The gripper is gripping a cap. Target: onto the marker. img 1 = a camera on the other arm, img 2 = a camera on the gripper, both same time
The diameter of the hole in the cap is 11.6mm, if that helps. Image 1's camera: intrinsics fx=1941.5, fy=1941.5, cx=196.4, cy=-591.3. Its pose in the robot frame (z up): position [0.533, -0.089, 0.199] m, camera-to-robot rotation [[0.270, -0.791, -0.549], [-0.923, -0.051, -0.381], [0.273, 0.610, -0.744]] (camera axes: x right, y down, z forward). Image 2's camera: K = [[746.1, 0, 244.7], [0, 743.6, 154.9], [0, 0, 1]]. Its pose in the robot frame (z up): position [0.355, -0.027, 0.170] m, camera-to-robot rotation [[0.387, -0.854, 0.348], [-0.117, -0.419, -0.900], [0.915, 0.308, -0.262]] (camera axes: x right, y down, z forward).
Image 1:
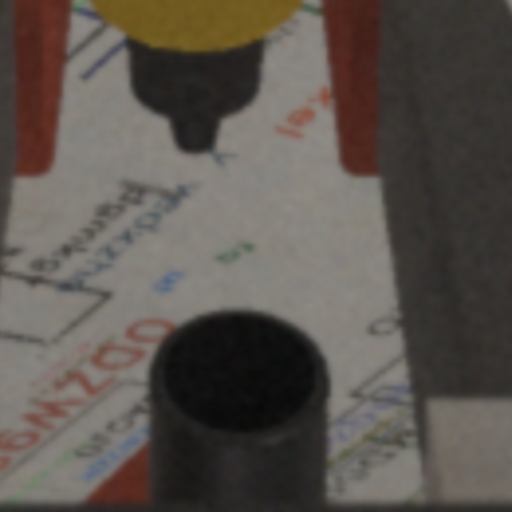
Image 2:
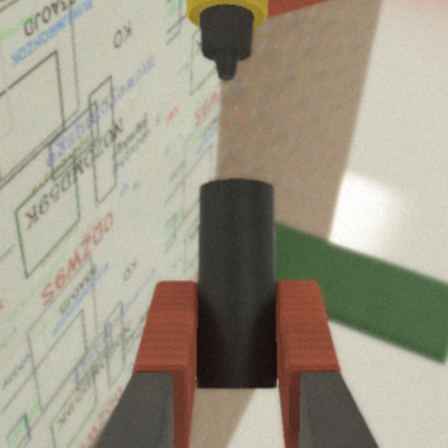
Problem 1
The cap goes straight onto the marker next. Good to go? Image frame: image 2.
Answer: Not yet. Move the cap 2 mm to the left and 3 mm nearer to the camera. Then push it straight on.
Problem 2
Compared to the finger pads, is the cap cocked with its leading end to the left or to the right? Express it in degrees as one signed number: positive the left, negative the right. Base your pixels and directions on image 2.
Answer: 0
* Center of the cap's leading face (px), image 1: (239, 372)
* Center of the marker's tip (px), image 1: (194, 140)
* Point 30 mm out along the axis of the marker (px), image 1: (193, 473)
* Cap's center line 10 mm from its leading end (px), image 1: (237, 478)
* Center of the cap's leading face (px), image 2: (236, 187)
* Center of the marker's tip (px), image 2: (226, 78)
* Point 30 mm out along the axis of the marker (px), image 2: (225, 237)
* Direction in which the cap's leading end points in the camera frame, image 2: [0.00, -0.96, 0.28]
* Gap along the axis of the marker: 20 mm
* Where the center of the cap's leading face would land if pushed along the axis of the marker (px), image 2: (236, 83)
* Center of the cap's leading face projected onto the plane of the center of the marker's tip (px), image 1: (242, 143)
